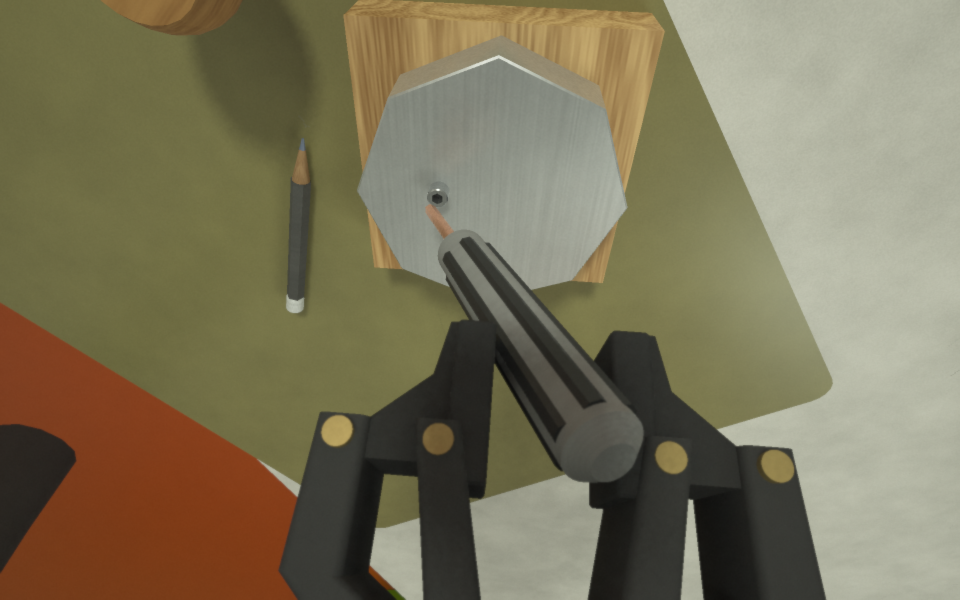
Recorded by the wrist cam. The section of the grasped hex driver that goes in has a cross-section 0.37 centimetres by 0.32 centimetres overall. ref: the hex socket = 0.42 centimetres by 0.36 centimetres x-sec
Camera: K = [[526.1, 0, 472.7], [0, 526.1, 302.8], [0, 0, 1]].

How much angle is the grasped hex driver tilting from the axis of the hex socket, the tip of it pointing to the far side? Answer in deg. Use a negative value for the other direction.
+18.6

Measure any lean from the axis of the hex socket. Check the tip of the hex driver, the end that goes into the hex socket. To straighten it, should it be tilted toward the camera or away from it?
Toward the camera

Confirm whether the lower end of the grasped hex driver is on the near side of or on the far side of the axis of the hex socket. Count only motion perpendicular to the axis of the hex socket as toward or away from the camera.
near side

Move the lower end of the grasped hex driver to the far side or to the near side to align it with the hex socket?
far side

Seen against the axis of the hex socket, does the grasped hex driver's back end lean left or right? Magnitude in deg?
16.6 deg right

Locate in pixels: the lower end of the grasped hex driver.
[430, 209]

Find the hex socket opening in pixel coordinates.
[437, 198]

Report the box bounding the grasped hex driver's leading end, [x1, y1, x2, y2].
[425, 203, 435, 214]

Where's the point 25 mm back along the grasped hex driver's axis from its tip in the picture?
[449, 236]

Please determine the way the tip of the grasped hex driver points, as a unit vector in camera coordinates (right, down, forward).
[-0.29, -0.45, 0.84]

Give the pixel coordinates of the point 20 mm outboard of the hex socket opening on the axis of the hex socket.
[429, 232]

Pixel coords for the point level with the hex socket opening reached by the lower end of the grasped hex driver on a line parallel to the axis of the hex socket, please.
[433, 194]
